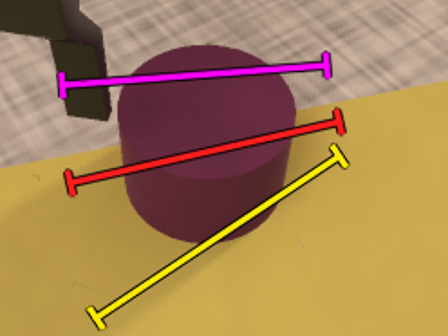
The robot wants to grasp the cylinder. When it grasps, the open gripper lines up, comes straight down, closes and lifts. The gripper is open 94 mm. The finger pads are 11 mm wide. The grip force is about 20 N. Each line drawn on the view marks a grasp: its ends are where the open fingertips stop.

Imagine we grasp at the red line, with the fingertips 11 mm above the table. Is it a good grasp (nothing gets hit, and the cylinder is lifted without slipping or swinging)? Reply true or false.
true
